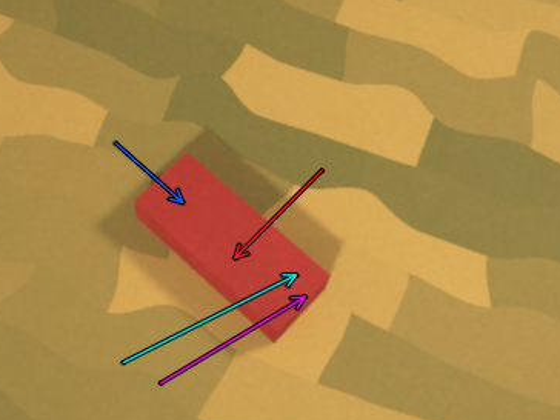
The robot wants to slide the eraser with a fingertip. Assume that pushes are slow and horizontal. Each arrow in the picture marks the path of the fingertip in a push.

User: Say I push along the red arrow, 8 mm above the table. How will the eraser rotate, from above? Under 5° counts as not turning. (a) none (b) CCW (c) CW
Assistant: c
